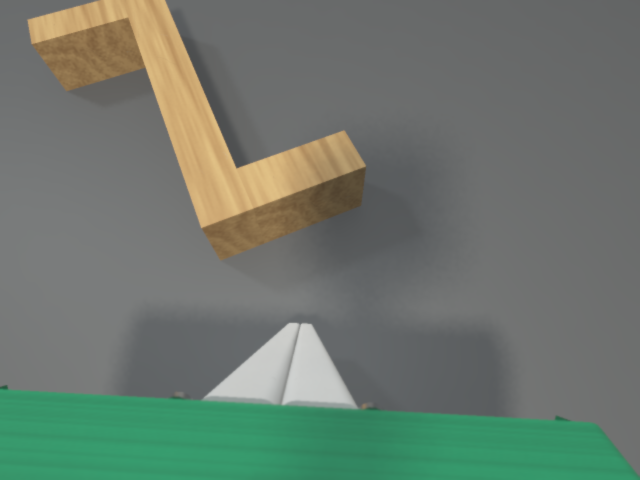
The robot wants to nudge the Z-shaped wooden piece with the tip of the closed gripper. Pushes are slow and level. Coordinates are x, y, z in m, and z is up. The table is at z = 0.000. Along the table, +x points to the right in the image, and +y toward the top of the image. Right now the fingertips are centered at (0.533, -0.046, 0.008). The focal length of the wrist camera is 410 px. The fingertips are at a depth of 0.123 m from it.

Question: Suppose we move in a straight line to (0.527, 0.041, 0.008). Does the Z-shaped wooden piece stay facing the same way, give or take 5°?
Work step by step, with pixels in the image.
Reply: The push goes from (300, 346) to (290, 125).
In the image, it goes mostly up.
The center of mass is at (186, 108). Projected to the push's height, it's at (189, 115).
The push's line passes right of the center of mass.
Pushing up, right of the center of mass, turns it counterclockwise.
Answer: No.

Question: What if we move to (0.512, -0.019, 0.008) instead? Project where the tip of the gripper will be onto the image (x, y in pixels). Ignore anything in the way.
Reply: (238, 265)

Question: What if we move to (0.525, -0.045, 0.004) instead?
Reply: (275, 346)

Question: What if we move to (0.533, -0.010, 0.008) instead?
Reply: (302, 240)

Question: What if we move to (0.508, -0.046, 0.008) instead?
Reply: (217, 347)
